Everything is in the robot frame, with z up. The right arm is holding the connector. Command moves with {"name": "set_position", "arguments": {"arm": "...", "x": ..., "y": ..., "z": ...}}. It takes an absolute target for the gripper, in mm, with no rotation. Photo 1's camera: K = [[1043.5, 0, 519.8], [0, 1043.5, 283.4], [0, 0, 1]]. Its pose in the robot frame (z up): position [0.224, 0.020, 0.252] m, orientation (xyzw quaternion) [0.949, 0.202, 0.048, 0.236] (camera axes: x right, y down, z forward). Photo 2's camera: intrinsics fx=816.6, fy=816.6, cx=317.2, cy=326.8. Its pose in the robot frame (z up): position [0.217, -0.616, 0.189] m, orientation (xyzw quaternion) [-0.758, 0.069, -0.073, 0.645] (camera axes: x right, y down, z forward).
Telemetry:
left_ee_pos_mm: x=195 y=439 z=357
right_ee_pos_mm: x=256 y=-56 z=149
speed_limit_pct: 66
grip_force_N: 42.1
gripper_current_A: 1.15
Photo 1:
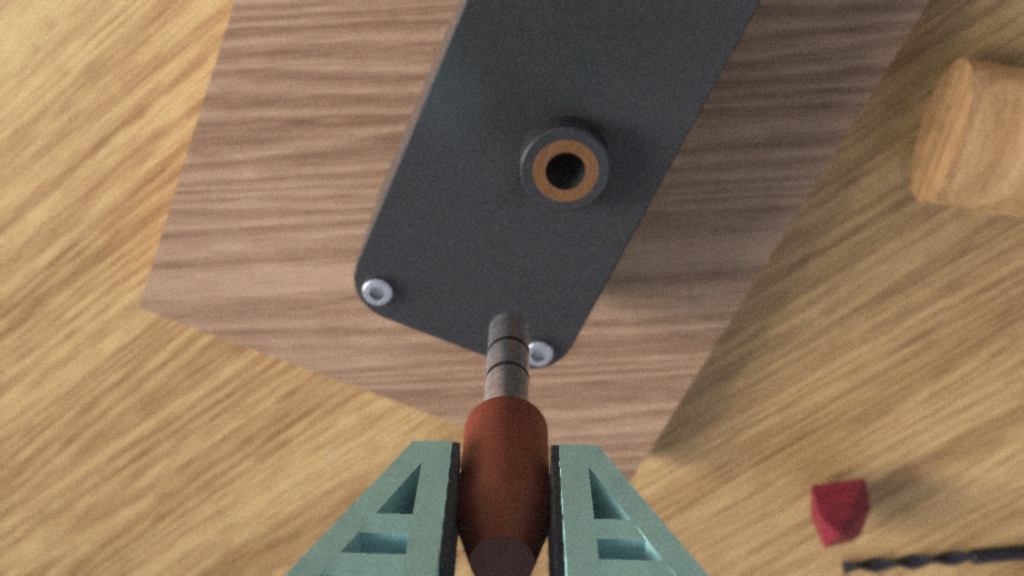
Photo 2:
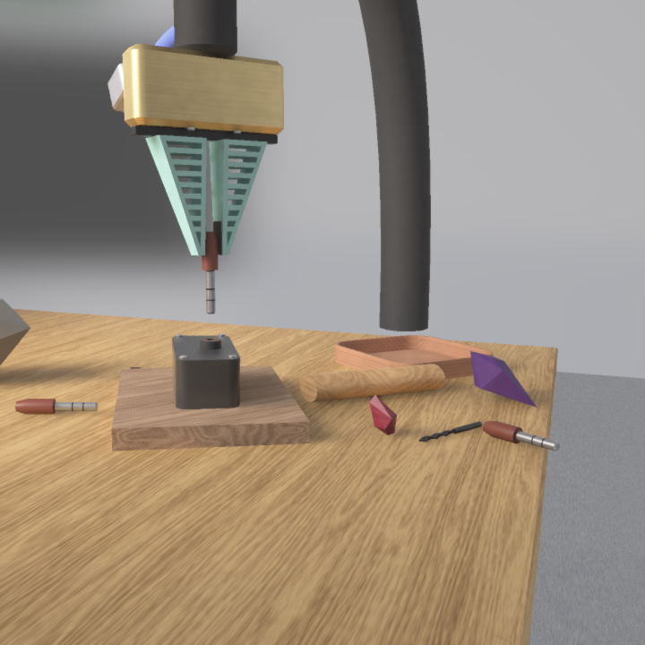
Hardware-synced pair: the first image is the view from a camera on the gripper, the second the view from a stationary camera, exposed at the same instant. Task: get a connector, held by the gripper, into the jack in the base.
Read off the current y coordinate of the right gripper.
-56

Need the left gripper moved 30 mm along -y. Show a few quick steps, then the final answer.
Now at x=195 y=439 z=357
Move by x=0 y=-30 z=0
x: 195 + 0 = 195
y: 439 - 30 = 409
z: 357 + 0 = 357
=> {"name": "set_position", "arguments": {"arm": "left", "x": 195, "y": 409, "z": 357}}
